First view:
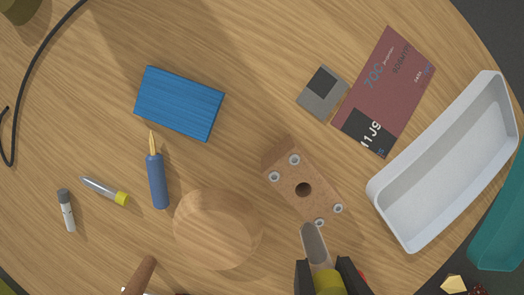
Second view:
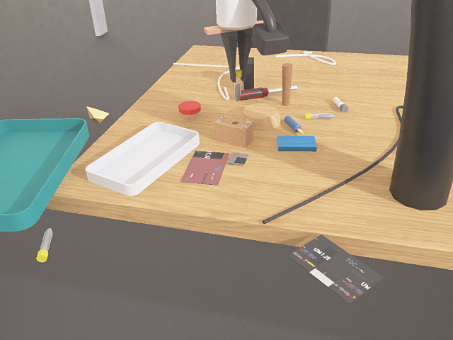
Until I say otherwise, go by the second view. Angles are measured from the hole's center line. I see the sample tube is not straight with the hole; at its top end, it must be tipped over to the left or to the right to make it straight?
It must be tipped to the left.
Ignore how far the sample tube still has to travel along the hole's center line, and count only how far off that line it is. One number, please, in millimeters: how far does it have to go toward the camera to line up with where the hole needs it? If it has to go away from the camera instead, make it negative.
+1.5 mm
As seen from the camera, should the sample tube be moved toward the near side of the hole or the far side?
near
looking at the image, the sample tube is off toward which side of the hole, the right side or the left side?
the right side
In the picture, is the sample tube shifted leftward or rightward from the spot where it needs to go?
It's shifted rightward.
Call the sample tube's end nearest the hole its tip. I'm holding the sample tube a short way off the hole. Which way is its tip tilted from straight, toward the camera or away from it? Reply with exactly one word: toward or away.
away
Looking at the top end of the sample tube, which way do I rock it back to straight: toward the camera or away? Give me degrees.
Away from the camera, 5°
